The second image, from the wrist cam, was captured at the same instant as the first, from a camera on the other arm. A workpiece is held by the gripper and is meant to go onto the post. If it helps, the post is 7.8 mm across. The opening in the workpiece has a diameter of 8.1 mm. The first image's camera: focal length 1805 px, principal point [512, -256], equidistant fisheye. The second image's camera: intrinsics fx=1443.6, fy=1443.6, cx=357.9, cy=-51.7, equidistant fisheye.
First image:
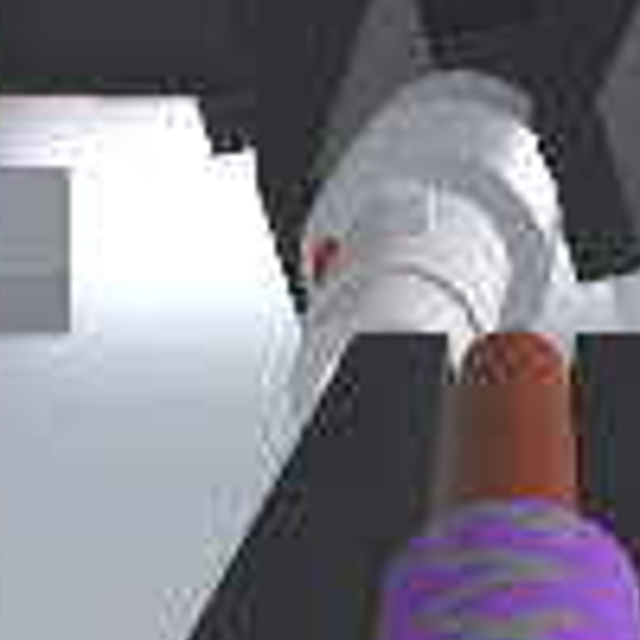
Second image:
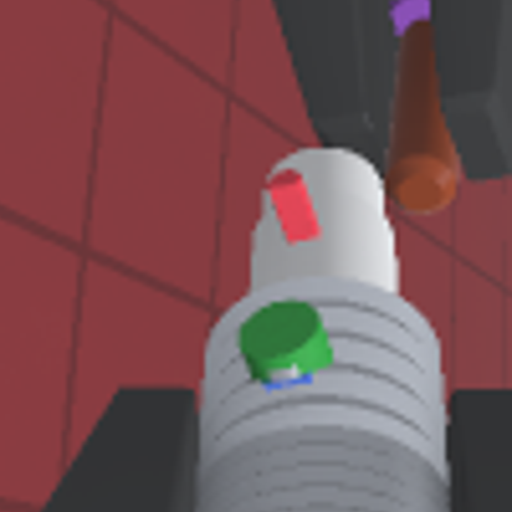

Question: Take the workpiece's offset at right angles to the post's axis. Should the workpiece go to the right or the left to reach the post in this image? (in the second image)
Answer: The right

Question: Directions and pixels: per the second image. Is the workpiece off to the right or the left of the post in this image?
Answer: The left

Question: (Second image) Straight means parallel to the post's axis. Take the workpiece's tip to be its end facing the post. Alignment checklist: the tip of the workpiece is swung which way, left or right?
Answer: left

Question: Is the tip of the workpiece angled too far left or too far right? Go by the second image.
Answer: Too far left

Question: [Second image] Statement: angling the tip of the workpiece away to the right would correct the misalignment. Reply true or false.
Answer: true

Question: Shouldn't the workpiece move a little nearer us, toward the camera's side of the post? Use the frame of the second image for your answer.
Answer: Yes

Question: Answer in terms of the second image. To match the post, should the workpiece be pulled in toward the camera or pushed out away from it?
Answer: Pulled in
